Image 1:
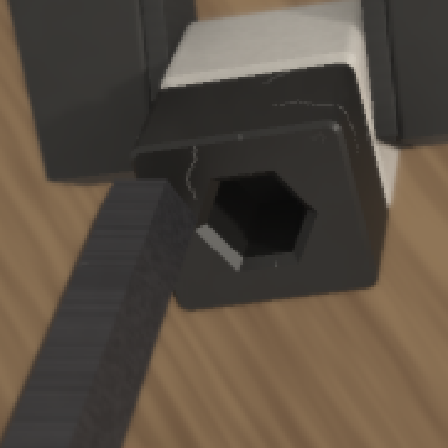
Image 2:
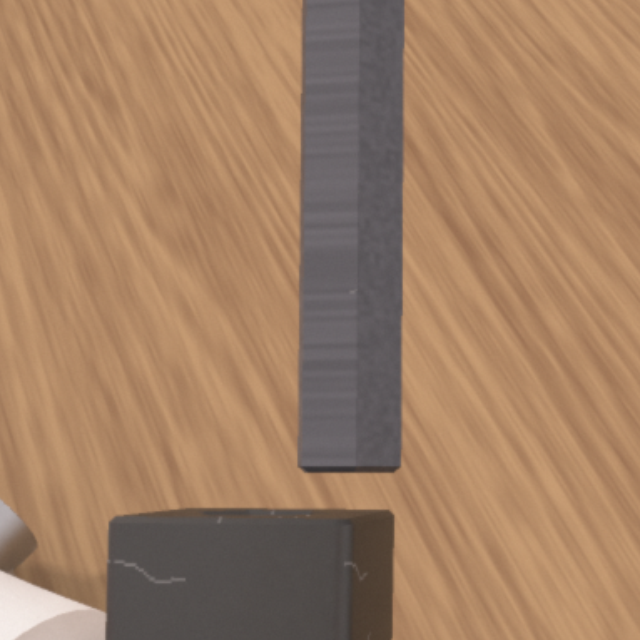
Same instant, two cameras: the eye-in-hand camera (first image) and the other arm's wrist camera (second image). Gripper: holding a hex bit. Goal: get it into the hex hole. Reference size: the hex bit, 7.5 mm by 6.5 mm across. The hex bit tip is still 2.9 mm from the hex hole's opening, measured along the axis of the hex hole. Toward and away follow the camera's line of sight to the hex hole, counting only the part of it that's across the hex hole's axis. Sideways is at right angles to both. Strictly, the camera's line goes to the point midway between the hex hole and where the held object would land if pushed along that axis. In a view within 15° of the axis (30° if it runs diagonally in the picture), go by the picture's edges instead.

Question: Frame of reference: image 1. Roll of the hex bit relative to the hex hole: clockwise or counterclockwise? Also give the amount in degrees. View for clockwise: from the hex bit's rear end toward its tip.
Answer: clockwise, 10°

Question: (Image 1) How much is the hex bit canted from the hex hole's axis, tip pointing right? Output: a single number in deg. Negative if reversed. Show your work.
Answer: Tip at (146, 214)
20 mm back along its center line: (85, 377)
If it were straight, that would be at (81, 377)
The difference has a component of 4.2 px right
At about 16.25 px/mm, that's 4.2 / 16.25 = 0.3 mm
Its rear end leans asin(0.3 / 20) = 1° that way, so its tip points left
So: -1

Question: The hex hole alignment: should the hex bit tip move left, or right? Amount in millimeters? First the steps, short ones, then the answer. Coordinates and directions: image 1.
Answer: Tip at (146, 214), hex hole at (255, 221)
Gap along the axis ≈ 2.9 mm
Pushed straight in, it lands at (154, 194)
Its miss has a component of 104.2 px left
Scale that way ≈ 13.61 px/mm
Offset = 104.2 / 13.61 = 7.7 mm
So: right, 7.7 mm

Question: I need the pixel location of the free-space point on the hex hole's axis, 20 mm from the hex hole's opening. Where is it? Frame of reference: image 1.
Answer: (209, 380)

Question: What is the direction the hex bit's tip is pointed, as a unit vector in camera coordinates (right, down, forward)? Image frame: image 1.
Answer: [0.01, -0.51, 0.86]

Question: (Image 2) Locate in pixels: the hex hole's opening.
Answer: (263, 512)

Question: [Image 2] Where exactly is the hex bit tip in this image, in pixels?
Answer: (349, 472)

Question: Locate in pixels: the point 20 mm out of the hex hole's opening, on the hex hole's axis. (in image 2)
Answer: (269, 233)

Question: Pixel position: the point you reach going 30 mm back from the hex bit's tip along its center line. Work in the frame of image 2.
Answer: (352, 39)

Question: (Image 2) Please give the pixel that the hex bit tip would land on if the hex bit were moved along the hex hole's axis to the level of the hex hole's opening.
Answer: (348, 516)
